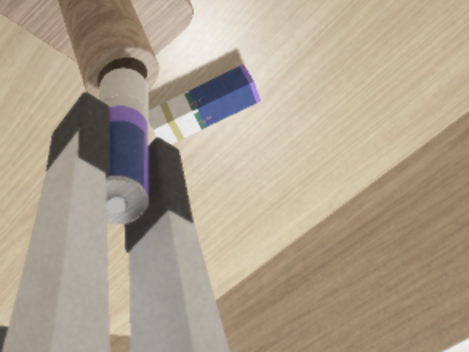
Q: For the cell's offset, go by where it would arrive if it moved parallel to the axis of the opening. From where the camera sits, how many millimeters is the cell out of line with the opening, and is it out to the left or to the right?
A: 0.8 mm, to the left
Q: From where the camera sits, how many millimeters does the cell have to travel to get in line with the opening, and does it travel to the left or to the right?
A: 0.8 mm, to the right
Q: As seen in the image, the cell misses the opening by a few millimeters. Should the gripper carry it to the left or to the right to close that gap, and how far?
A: To the right, 0.8 mm
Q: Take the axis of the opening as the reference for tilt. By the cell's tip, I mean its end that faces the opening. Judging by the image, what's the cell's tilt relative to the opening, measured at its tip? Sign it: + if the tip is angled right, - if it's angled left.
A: 12°
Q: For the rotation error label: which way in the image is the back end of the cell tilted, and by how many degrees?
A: Left, 12°
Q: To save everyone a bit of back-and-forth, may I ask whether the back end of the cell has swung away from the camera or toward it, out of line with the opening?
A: Toward
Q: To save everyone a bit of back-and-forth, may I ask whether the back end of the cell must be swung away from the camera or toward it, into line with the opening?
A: Away
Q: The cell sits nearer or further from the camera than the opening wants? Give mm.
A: Further, 1.2 mm.
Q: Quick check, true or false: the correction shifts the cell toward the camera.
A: True
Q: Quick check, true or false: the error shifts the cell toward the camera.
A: False
